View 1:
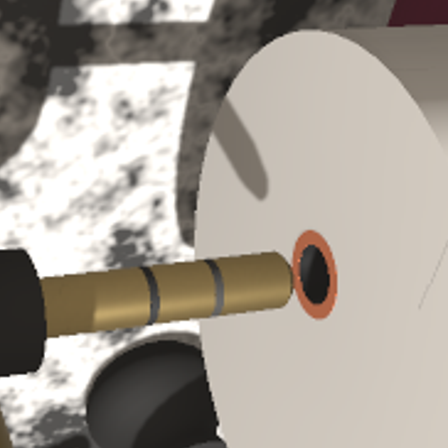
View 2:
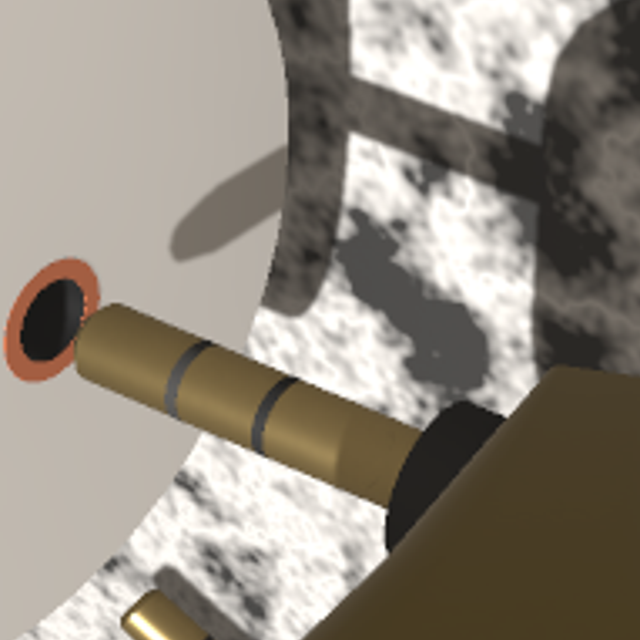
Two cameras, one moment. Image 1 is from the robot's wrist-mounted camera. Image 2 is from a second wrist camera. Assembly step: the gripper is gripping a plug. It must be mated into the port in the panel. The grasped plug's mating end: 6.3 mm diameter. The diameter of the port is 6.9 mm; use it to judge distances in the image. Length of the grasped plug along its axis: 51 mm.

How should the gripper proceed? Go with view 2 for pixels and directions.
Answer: It's lined up and straight, so push it straight in.
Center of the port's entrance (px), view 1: [314, 274]
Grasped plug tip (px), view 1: [284, 278]
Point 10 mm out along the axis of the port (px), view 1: [233, 284]
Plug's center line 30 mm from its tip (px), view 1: [25, 310]
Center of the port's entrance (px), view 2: [52, 320]
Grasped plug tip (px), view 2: [93, 337]
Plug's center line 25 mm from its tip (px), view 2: [376, 457]
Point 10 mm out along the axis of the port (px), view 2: [163, 365]
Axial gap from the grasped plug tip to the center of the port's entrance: 3.8 mm
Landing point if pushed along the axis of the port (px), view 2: [52, 320]
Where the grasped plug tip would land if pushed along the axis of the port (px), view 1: [314, 275]
